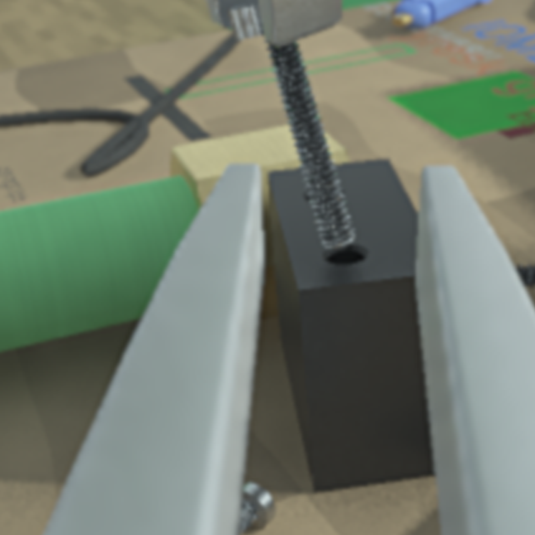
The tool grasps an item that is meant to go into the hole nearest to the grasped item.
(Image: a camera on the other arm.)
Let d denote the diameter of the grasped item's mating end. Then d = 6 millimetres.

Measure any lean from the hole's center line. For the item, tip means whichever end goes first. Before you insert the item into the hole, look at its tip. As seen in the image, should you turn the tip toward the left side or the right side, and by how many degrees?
The left side, 12 degrees

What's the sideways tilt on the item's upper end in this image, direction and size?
Left, 12°

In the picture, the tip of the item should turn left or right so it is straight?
left

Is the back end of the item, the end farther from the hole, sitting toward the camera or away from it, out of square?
Away from it

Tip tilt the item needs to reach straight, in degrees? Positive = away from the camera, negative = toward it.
+9°

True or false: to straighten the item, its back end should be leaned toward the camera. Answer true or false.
true

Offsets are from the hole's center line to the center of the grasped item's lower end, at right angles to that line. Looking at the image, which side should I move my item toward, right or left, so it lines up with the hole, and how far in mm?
Right, 1.0 mm

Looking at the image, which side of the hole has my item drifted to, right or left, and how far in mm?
Left, 1.0 mm

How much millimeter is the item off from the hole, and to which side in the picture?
1.0 mm to the left
